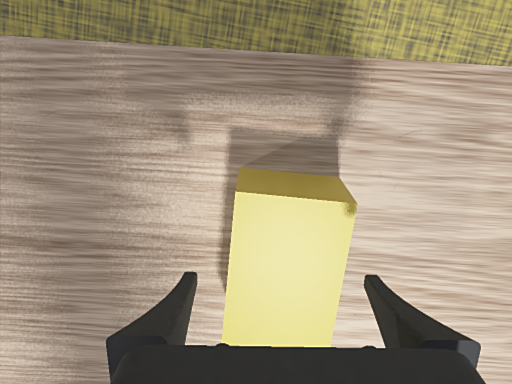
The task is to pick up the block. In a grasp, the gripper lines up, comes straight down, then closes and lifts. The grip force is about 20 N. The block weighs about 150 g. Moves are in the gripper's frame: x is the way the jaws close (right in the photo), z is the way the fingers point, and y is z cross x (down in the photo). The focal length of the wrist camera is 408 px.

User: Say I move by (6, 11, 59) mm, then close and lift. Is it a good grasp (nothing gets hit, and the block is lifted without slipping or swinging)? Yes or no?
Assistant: Yes

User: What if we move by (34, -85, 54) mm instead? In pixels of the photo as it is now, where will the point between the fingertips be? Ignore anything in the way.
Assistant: (359, 42)

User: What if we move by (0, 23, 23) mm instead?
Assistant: (276, 298)
